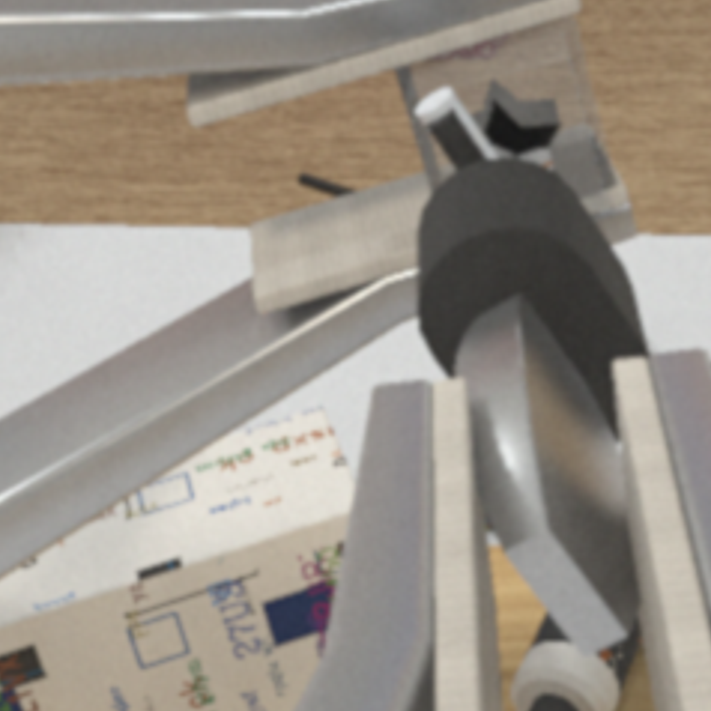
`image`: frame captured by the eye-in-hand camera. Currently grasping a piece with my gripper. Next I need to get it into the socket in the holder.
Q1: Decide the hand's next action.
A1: Roll the piece 18° clockwise, as seen from its back end. Then guide it straight in.
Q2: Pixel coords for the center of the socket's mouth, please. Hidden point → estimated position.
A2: (509, 155)
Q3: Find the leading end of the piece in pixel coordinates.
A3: (515, 176)
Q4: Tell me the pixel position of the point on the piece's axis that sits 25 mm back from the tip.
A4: (529, 291)
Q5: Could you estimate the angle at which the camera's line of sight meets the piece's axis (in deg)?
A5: 24
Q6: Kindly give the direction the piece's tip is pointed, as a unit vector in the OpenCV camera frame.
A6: [-0.02, -0.43, 0.90]
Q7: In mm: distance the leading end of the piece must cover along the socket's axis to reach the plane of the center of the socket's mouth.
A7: 5.4 mm
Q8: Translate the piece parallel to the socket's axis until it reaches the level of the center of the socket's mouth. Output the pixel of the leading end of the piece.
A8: (513, 155)
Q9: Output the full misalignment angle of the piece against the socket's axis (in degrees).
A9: 0
